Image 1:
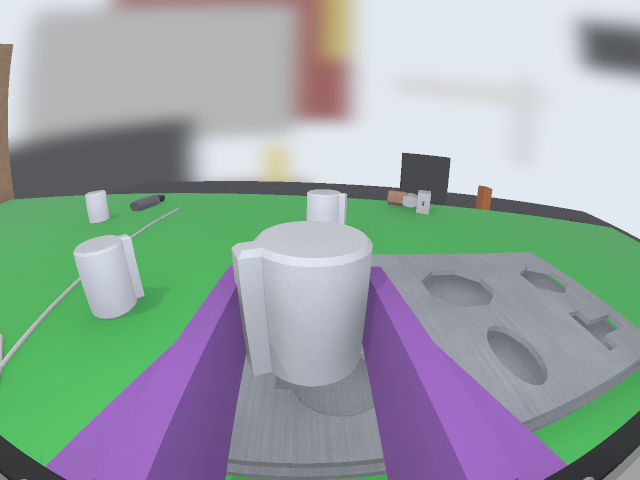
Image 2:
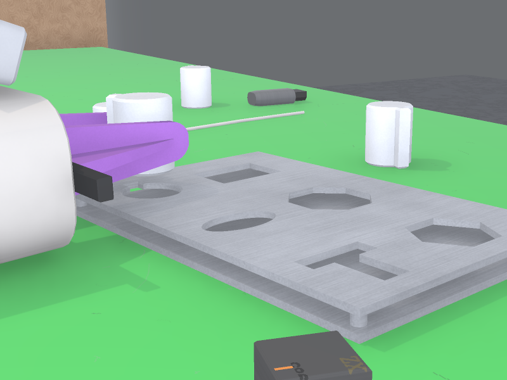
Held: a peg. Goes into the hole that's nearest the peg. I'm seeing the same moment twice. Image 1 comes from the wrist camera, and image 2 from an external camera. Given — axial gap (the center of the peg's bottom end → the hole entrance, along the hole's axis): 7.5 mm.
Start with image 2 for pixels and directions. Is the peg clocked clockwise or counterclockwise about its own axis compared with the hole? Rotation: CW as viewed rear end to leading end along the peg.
counterclockwise

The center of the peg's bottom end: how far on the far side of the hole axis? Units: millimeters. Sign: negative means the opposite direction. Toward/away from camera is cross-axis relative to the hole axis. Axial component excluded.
7.9

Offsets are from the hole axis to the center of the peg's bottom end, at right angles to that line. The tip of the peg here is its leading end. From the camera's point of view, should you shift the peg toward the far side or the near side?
The near side
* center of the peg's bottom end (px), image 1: (311, 353)
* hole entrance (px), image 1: (339, 377)
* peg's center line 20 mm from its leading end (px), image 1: (312, 291)
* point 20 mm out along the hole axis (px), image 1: (344, 322)
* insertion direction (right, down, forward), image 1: [-0.02, 0.94, 0.34]
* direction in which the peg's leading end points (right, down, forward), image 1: [-0.02, 0.94, 0.34]
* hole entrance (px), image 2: (151, 190)
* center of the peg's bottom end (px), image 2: (145, 170)
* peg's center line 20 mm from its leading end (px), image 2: (143, 126)
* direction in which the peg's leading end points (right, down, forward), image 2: [0.01, 0.97, 0.25]
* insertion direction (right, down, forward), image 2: [0.01, 0.97, 0.25]
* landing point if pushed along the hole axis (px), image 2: (146, 186)
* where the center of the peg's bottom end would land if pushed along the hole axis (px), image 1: (311, 372)

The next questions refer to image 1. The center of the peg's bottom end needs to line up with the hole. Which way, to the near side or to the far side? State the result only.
near side

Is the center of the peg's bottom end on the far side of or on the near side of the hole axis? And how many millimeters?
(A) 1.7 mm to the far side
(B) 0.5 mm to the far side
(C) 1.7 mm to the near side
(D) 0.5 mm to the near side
A
